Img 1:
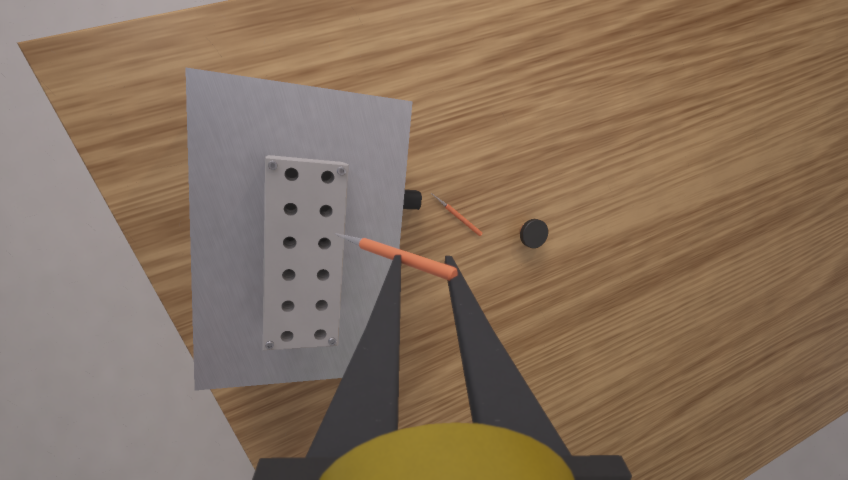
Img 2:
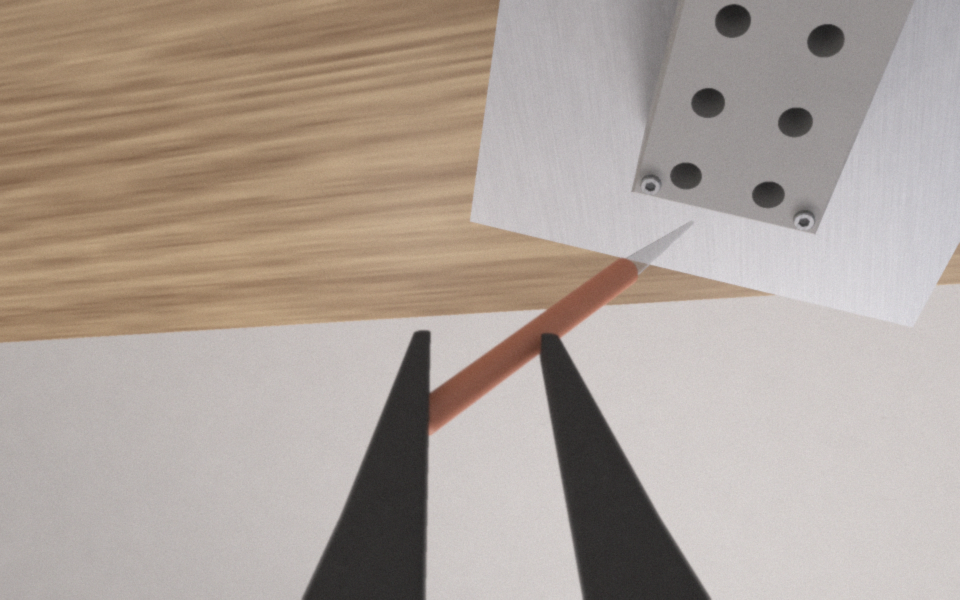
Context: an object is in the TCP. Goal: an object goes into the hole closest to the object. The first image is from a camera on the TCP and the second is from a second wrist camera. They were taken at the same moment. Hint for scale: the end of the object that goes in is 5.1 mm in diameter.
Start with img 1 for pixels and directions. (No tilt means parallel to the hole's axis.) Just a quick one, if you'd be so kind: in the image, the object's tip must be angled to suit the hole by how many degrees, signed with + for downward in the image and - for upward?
+2°
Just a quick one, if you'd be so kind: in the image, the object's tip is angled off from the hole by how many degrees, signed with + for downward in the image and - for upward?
-2°
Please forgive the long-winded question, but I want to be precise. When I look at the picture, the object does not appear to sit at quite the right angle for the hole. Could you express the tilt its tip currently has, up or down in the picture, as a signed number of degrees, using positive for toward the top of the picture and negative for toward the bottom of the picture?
+2°
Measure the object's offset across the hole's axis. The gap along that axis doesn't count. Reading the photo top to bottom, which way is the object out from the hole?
Toward the bottom
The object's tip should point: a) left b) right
b
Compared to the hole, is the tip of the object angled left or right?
Left.
